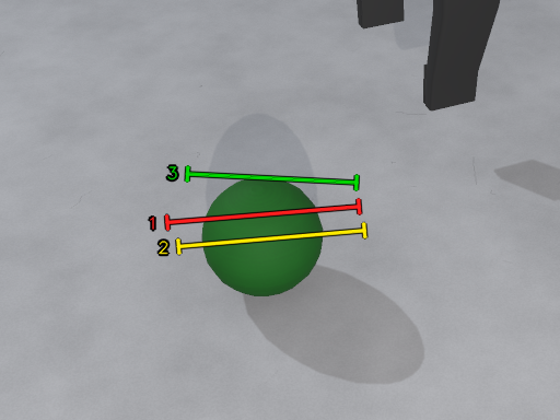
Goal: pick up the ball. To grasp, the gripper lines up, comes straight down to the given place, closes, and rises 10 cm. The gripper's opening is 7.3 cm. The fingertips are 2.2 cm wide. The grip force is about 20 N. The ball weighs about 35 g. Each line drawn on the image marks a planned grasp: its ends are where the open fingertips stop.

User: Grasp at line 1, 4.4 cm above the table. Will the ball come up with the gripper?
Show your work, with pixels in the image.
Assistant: Open fingertips: [167, 222] and [358, 206]
Way in: clear.
The fingers overlap it by 0.4 cm from their tips.
They meet a corner or a slope.
That's too steep for friction to hold.
Answer: No.
